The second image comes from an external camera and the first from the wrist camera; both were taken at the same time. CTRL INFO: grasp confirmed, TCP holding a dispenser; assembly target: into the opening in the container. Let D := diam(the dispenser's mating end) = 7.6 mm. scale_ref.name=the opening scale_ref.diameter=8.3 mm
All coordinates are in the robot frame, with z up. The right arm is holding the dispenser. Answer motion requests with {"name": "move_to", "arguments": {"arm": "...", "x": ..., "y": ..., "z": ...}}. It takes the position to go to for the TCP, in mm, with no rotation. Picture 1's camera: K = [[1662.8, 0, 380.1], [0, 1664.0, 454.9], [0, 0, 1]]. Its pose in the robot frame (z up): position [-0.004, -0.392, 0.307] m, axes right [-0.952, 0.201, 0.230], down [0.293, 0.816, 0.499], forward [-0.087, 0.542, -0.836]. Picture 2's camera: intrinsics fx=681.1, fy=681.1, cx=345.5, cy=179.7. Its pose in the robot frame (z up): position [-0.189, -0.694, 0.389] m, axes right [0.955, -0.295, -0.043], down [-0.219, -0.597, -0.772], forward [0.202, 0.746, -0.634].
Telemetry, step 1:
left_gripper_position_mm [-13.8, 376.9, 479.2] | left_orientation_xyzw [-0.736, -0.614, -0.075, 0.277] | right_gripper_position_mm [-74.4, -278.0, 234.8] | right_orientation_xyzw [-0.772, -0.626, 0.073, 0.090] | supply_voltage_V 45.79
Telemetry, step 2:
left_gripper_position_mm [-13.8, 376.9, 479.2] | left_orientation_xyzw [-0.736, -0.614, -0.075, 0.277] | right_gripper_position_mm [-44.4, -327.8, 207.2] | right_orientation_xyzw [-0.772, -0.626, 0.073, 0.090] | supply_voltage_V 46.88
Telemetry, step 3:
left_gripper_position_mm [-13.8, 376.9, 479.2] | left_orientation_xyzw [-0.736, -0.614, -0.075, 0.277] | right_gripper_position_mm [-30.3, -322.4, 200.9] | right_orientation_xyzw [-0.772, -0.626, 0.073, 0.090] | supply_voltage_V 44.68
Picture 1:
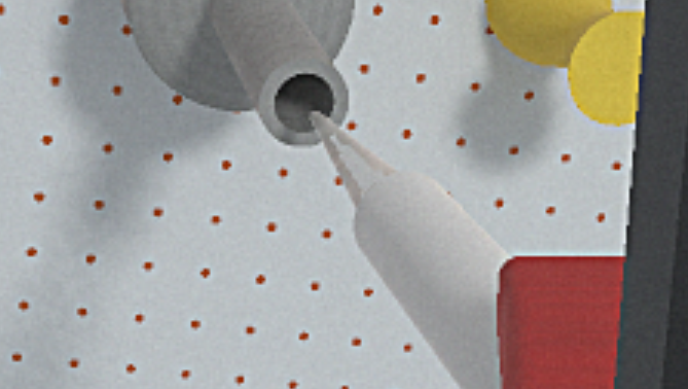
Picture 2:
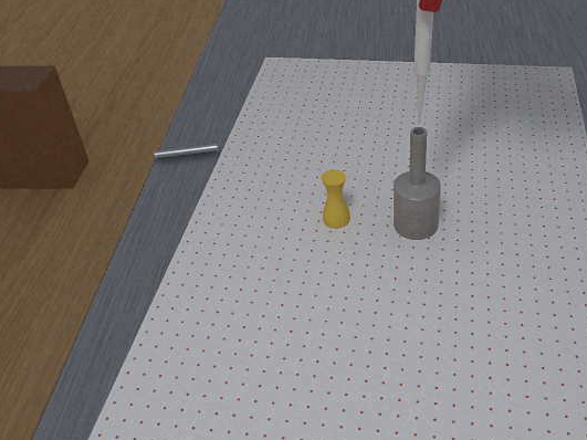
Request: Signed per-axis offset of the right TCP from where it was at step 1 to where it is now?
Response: [44.1, -44.4, -33.9]
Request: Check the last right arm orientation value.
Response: [-0.772, -0.626, 0.073, 0.090]
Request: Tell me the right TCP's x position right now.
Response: -30.3
